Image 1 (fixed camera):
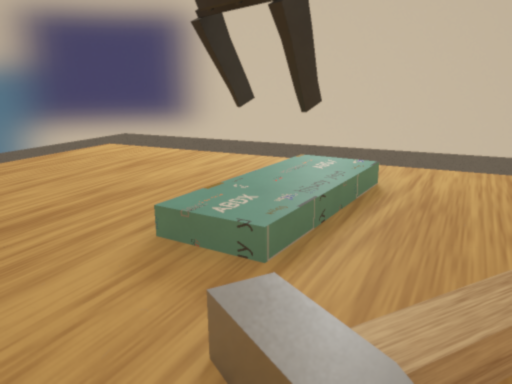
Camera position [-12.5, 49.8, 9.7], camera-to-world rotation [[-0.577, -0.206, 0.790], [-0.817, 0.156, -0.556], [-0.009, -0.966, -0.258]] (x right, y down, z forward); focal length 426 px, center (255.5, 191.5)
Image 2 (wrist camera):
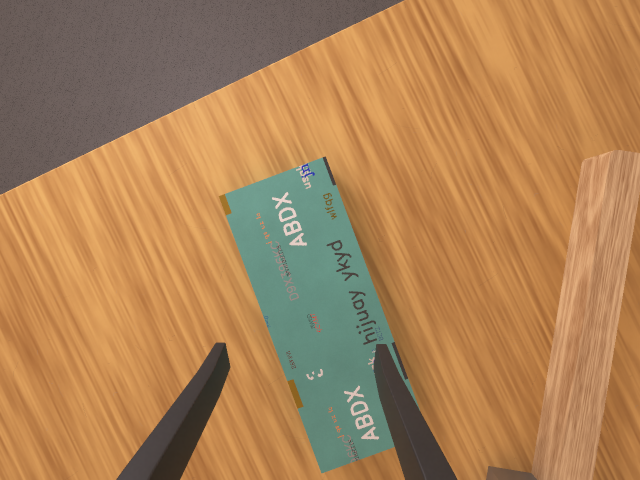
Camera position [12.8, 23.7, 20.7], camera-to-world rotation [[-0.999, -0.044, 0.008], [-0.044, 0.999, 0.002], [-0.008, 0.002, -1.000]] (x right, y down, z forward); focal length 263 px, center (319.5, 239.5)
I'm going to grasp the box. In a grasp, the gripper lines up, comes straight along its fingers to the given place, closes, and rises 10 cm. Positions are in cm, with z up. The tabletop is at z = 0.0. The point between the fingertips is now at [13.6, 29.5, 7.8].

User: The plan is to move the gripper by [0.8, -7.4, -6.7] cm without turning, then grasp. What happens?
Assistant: A finger hits the box on the way in.

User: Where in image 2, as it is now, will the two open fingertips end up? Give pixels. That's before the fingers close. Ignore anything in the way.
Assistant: [253, 216] and [349, 216]

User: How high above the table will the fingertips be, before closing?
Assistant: 1.0 cm

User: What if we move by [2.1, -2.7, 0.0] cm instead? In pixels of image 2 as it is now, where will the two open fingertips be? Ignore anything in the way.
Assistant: [187, 298] and [333, 299]

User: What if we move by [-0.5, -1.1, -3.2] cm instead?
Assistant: [256, 314] and [373, 314]
